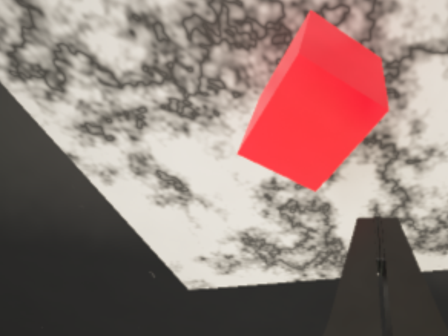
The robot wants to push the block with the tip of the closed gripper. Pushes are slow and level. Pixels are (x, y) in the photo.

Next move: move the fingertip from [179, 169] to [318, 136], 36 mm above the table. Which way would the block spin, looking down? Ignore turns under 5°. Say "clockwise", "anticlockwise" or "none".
anticlockwise
